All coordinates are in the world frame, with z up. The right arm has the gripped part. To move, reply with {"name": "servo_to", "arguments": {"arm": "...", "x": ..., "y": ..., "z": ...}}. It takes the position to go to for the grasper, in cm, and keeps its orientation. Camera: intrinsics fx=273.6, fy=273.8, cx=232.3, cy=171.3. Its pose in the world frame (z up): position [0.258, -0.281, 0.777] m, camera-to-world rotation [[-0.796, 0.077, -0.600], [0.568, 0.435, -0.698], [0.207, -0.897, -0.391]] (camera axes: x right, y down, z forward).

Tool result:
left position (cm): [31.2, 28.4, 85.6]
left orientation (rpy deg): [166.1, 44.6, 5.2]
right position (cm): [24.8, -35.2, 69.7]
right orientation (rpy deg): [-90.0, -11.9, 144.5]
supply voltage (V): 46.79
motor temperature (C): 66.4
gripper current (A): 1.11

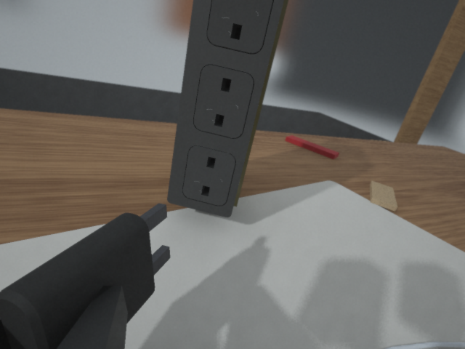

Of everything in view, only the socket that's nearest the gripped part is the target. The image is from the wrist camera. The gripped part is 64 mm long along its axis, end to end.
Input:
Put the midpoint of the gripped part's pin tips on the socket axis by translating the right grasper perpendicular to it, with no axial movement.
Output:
{"name": "servo_to", "arguments": {"arm": "right", "x": 24.3, "y": -34.8, "z": 69.7}}

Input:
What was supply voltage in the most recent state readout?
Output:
46.79 V
